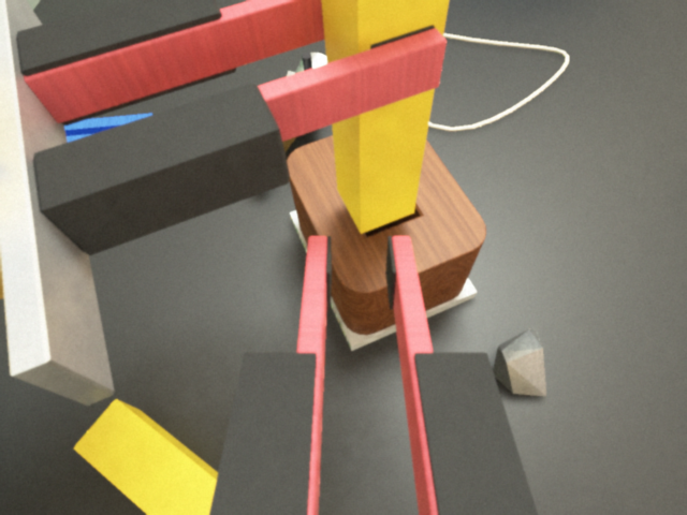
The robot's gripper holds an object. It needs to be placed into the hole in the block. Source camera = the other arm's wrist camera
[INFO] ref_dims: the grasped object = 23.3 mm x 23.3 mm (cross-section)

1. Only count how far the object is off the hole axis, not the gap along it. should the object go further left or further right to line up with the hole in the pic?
further right
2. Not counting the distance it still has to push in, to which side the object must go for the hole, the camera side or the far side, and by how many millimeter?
To the far side, 6 mm.
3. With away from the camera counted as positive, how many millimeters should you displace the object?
6 mm
